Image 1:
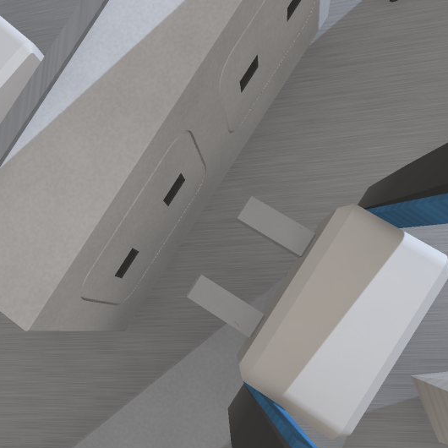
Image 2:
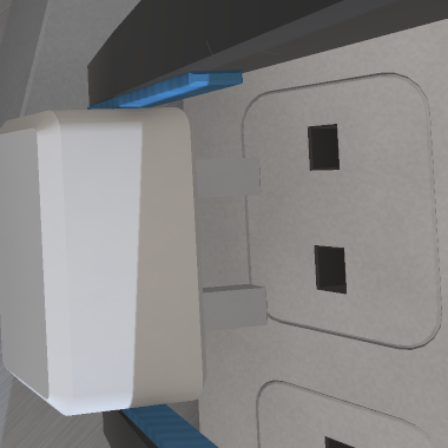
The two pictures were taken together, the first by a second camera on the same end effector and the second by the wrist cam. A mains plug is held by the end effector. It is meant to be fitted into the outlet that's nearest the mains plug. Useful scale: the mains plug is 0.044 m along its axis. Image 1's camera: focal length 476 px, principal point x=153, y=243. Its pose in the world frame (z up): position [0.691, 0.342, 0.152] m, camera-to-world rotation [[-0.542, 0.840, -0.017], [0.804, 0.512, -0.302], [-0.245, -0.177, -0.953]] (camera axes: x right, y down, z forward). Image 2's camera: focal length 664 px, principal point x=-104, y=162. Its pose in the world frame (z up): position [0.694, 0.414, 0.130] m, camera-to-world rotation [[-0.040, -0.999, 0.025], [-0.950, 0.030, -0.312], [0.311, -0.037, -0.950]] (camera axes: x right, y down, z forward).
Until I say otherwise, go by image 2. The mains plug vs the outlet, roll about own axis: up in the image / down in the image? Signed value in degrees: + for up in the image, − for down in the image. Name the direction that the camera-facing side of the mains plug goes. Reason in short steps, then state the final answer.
Across its leading end, its midline runs from x=252, y=157 to x=261, y=322
Matched to the outlet, that would run from x=252, y=157 to x=261, y=322
So it's rolled about 0°
=> 0
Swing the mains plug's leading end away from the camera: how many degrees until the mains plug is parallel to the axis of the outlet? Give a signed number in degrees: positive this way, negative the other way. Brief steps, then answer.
If it were straight, the mains plug would be seen about 44° from end-on
It's seen about 51° from end-on
Its back end leans 51 - 44 = 7° away from the camera, so its leading end points toward the camera
=> +7
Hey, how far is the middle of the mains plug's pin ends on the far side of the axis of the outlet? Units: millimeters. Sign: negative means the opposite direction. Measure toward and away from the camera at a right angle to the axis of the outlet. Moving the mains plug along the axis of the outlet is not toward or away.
-0.1
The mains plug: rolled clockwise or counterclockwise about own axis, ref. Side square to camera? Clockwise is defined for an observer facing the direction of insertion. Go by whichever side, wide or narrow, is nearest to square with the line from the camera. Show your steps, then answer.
Across its leading end, its midline runs from x=252, y=157 to x=261, y=322
Square to the camera, that would run from x=244, y=158 to x=269, y=323
So it's rolled about 8° clockwise
=> Clockwise
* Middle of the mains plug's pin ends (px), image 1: x=217, y=246
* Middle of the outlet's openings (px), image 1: x=150, y=226
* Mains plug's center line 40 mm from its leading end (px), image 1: x=370, y=340
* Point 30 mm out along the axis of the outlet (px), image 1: x=254, y=291
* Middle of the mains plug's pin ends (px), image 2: x=257, y=239
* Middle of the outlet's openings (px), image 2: x=326, y=208
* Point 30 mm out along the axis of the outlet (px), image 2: x=192, y=217
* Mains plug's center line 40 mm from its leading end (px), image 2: x=39, y=255
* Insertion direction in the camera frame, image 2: [0.95, -0.03, 0.31]
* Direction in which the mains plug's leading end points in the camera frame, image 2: [0.98, -0.04, 0.20]
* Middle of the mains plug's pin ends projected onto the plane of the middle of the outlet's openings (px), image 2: x=331, y=233
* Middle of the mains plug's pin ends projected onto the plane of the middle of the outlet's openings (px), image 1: x=159, y=211
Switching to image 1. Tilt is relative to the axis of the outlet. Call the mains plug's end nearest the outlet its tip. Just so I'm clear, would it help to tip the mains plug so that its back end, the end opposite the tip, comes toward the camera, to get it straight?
Yes
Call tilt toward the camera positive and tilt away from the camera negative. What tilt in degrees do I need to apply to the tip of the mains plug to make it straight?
-7°
